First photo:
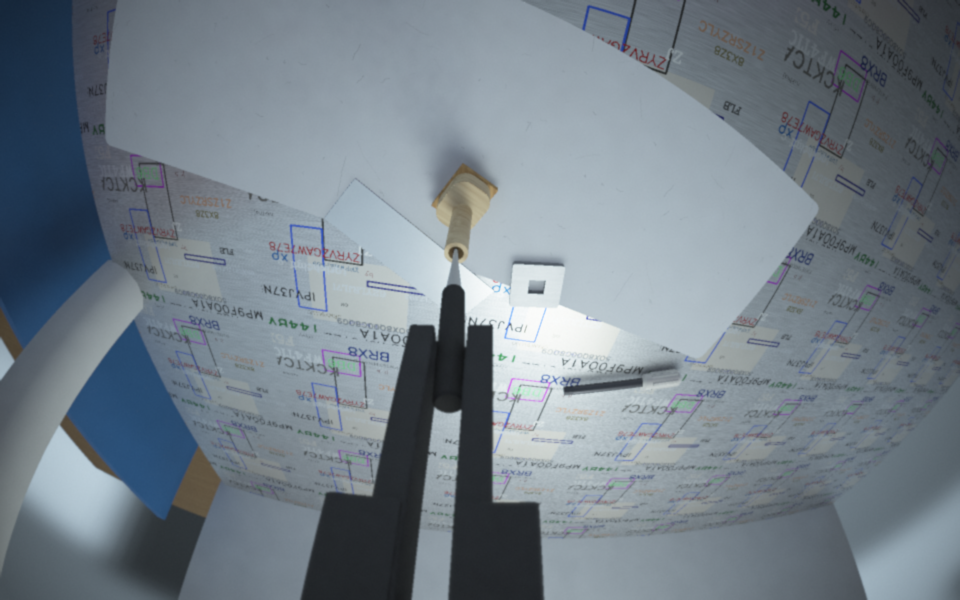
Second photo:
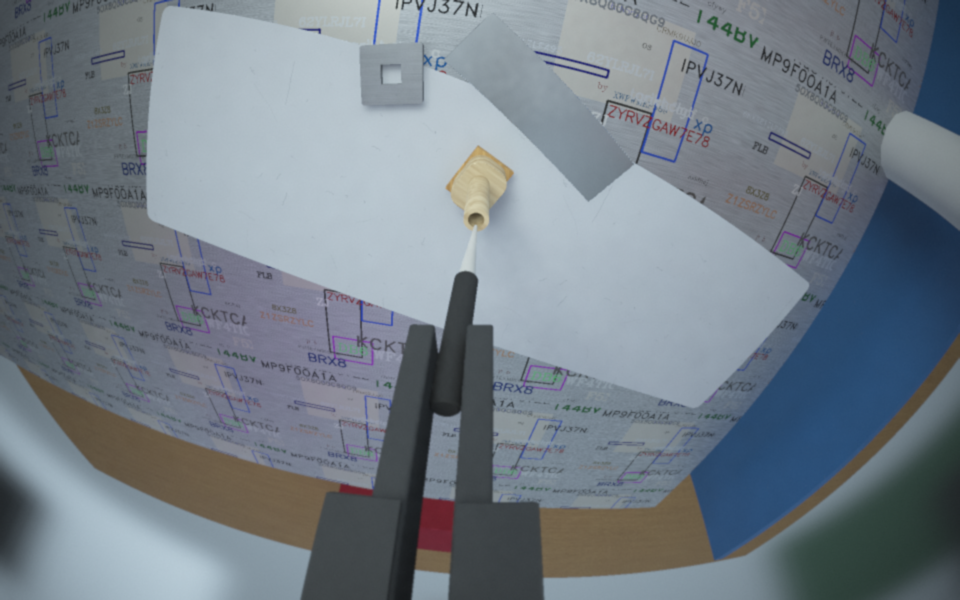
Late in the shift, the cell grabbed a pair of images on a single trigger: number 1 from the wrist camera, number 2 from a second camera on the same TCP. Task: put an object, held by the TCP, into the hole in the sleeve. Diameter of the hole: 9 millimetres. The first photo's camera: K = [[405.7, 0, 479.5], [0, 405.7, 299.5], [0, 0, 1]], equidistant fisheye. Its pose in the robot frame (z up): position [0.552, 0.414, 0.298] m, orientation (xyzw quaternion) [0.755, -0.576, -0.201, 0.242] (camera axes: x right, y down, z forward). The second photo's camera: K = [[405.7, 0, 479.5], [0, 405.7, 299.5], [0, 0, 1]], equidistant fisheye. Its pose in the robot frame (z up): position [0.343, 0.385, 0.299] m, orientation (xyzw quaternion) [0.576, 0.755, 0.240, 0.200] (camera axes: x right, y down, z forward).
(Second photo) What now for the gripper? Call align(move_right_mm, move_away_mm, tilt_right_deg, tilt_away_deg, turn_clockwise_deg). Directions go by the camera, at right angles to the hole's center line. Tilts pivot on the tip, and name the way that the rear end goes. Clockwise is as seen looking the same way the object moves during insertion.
align(-0.1, -3.0, 3, -5, 0)
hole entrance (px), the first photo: (456, 253)
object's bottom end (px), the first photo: (455, 250)
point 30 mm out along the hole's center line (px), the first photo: (451, 283)
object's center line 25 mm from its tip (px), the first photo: (454, 271)
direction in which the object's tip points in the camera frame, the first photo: [-0.03, -0.53, 0.85]
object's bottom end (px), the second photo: (475, 226)
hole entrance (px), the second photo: (476, 220)
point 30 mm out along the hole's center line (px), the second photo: (473, 246)
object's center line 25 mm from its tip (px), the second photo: (471, 252)
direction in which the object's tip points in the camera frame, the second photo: [0.08, -0.65, 0.75]
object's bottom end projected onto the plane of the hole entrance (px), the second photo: (475, 224)
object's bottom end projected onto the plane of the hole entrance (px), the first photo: (456, 248)
